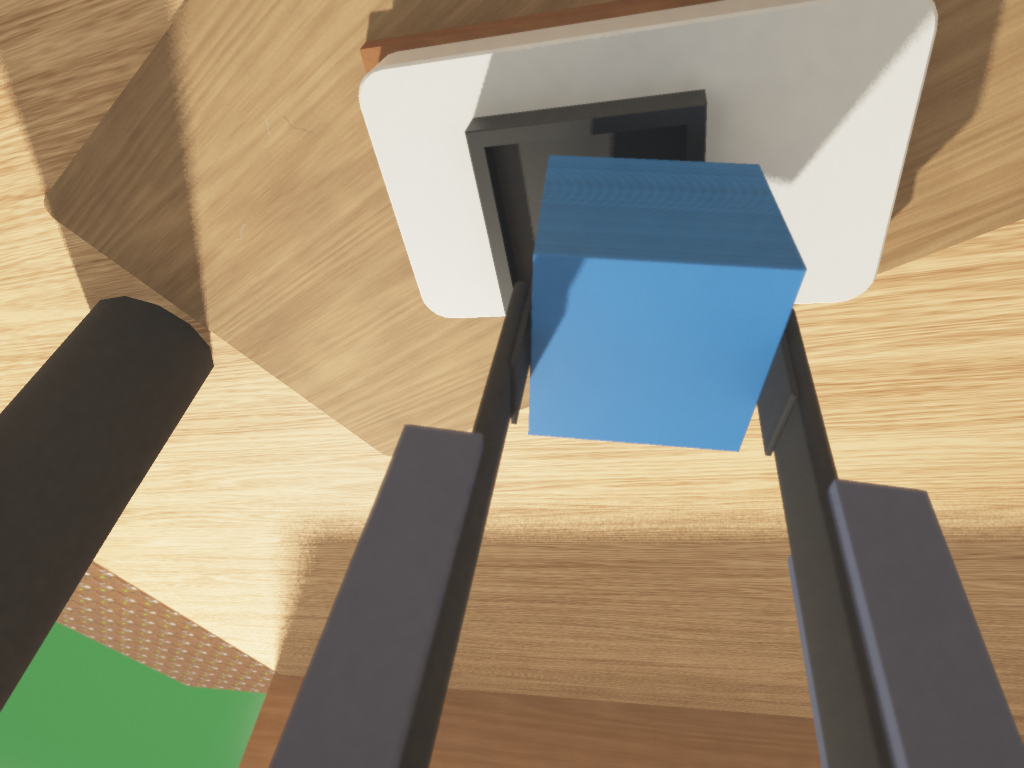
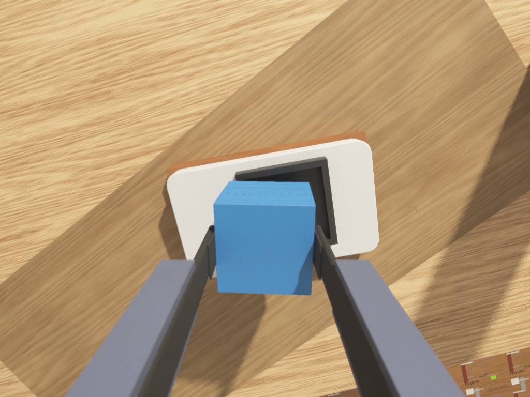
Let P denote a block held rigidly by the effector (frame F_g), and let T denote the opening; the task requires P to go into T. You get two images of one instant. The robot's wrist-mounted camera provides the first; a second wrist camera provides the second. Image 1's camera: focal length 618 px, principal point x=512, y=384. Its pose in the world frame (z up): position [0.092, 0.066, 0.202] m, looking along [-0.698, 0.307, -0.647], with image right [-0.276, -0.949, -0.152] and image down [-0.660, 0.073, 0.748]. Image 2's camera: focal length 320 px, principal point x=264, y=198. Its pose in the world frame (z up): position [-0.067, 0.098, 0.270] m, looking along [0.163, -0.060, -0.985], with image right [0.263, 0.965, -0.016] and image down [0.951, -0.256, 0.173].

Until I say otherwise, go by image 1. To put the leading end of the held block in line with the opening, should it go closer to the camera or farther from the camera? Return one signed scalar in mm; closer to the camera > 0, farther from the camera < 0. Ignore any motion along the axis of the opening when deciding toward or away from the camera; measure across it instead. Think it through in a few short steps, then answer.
Image 1: leading end at x=638, y=250, opening at x=590, y=228
Image 2: leading end at x=268, y=219, opening at x=288, y=210
Let g be the gap along the axis, d the offset away from image 1's camera, and s the offset to the right in image 1
s ≈ 14.5 mm
In image 1 it looks 4.3 mm out along the axis: 0.48 g + 0.88 d - 0.07 s = 4.3
In image 2 it looks 2.6 mm out along the axis: 0.32 g - 0.92 d - 0.2 s = 2.6
Solving: g = 13.5 mm, d = -1.3 mm
=> -1.3
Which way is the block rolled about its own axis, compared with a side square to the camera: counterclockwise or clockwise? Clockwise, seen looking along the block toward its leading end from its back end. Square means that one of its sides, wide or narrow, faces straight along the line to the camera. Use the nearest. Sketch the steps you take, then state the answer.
Across its leading end, its midline runs from x=545, y=245 to x=733, y=256
Square to the camera, that would run from x=546, y=262 to x=736, y=238
So it's rolled about 12° clockwise
=> Clockwise
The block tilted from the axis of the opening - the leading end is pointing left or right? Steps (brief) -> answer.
Leading end at x=638, y=250
50 mm back along its center line: x=647, y=363
If it were straight, that would be at x=632, y=363
The difference has a component of 14.5 px right
At about 4.47 px/mm, that's 14.5 / 4.47 = 3.2 mm
Its back end leans asin(3.2 / 50) = 4° that way, so its leading end points left
=> Left
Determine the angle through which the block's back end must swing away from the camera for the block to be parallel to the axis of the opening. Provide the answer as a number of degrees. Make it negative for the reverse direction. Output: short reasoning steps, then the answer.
If it were straight, the block would be seen about 30° from end-on
It's seen about 30° from end-on
Its back end leans 30 - 30 = 0°
=> 0
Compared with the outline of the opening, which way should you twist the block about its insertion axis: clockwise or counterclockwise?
Twist it counterclockwise.
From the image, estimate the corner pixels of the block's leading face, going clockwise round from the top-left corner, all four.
x=549, y=154, x=759, y=163, x=712, y=331, x=541, y=320
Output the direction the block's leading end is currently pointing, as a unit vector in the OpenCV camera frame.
[0.11, -0.67, 0.74]
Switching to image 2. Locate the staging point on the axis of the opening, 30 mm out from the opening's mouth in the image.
x=291, y=225
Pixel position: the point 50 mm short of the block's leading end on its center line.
x=263, y=250
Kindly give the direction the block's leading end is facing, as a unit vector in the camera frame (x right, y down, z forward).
[0.06, -0.29, 0.96]
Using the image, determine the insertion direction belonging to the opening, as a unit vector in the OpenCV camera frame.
[0.00, -0.28, 0.96]
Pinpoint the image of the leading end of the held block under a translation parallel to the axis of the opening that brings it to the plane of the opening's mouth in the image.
x=268, y=212
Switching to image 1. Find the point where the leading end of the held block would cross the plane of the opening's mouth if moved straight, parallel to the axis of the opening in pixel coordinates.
x=639, y=227
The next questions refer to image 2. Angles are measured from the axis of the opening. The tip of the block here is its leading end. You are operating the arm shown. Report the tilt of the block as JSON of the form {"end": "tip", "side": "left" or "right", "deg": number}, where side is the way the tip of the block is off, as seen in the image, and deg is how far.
{"end": "tip", "side": "right", "deg": 4}
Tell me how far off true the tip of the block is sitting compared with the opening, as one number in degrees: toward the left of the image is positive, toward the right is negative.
-4°
